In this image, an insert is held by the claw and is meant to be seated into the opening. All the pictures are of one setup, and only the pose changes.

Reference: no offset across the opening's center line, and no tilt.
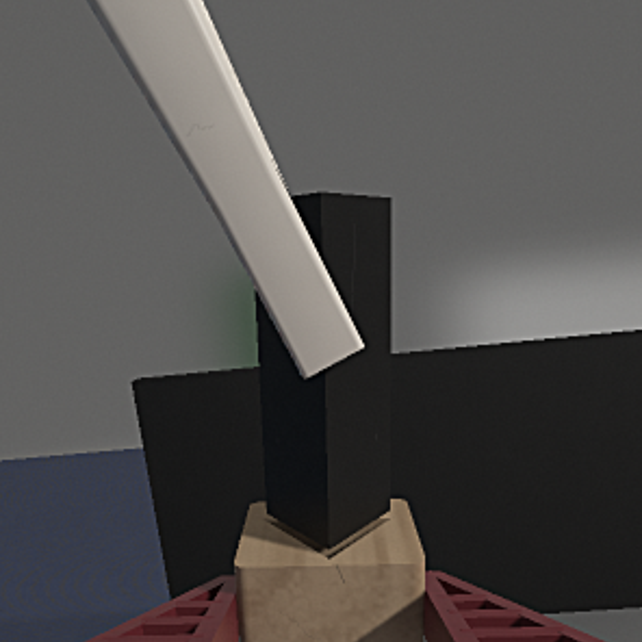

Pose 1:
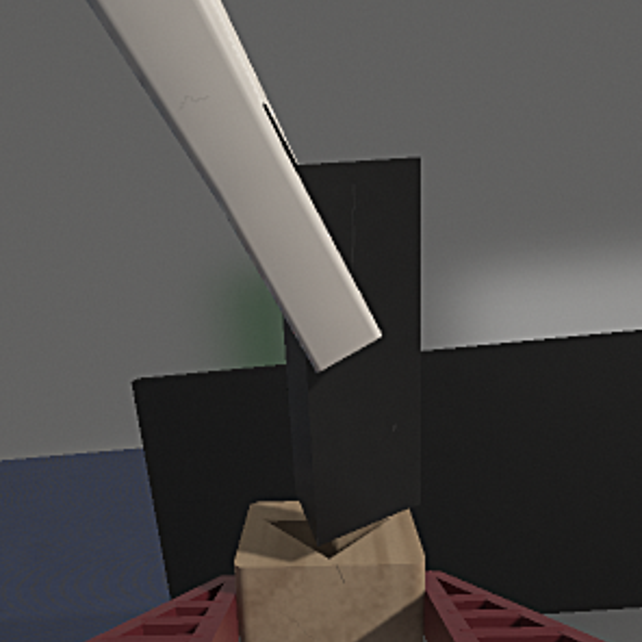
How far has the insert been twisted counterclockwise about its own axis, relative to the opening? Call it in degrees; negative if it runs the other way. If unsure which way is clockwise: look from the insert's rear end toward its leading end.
-20
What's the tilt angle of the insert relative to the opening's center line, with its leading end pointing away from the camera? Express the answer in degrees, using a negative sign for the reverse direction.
5
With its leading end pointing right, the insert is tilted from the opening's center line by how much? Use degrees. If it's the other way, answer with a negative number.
2
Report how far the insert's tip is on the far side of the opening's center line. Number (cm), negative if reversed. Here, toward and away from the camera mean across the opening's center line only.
-0.71

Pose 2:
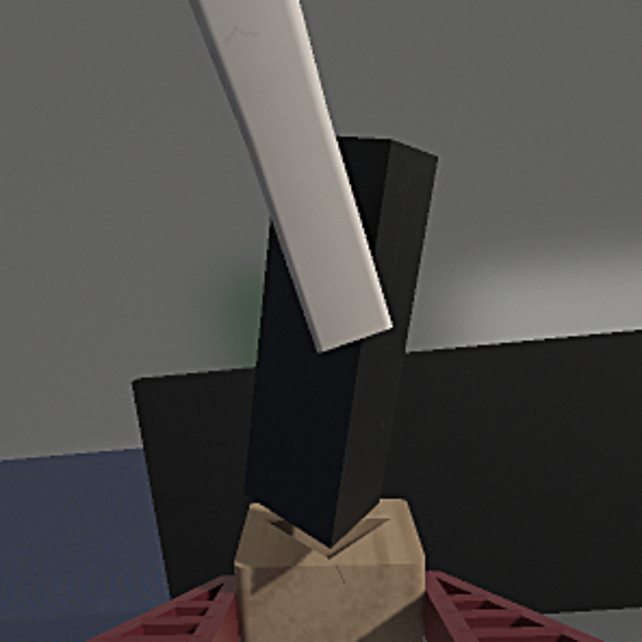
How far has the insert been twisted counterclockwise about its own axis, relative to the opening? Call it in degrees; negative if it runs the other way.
9
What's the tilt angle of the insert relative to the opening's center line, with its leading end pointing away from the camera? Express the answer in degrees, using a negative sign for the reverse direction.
4
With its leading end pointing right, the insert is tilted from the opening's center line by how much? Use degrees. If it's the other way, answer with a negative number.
-9
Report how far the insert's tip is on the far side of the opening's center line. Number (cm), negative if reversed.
-1.48

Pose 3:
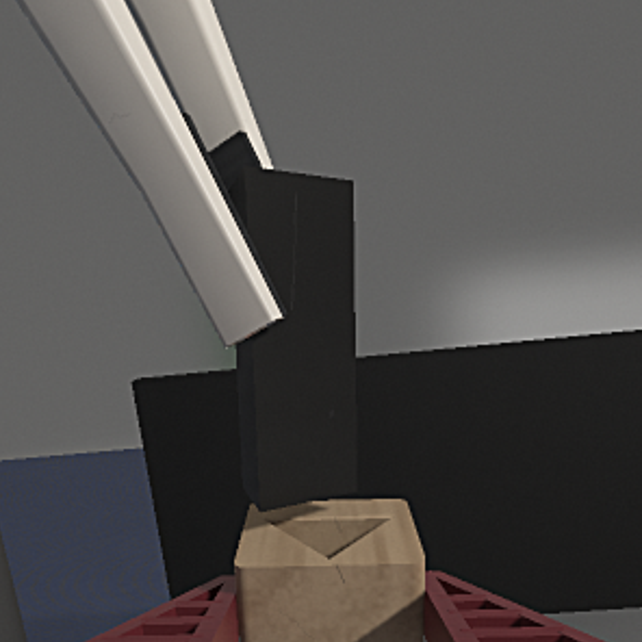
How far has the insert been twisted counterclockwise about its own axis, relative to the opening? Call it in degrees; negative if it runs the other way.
-17
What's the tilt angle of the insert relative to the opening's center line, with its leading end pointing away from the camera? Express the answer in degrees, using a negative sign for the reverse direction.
-5
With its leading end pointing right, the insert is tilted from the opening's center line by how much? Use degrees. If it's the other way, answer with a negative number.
0
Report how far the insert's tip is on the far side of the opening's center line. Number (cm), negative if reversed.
0.59

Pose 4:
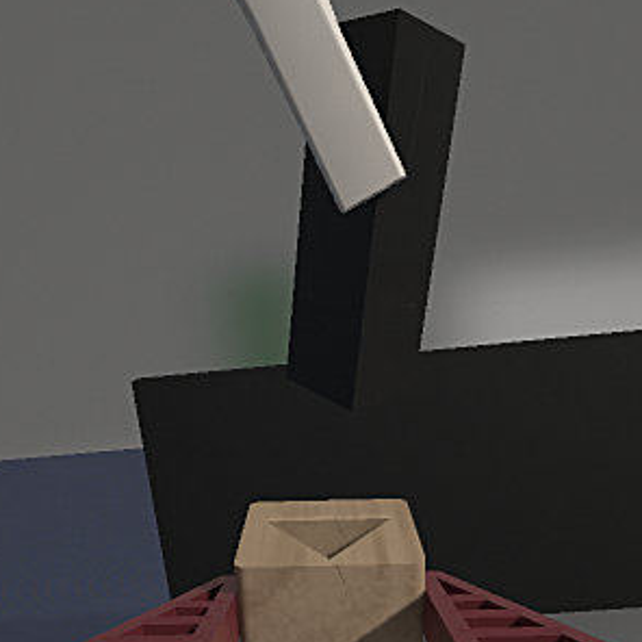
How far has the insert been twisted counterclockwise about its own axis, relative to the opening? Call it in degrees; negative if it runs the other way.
-1
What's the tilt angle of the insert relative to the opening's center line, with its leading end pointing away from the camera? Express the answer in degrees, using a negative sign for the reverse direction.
3
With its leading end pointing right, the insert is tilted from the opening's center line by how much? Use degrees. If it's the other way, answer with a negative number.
-7
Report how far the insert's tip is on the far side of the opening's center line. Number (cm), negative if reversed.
0.31

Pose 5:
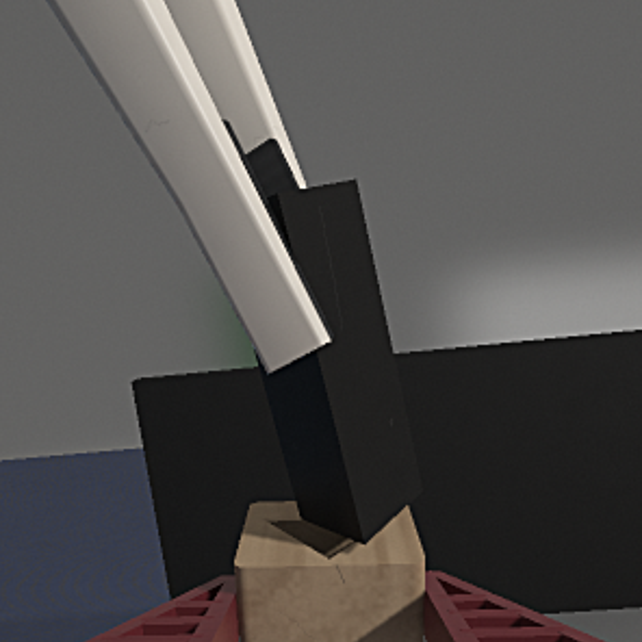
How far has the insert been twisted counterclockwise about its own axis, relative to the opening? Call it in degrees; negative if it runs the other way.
-1
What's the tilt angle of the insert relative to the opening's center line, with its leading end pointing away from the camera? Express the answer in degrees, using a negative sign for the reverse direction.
1
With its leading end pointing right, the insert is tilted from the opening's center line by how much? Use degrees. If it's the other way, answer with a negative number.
13
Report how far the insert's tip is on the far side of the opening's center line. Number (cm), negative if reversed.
-0.12
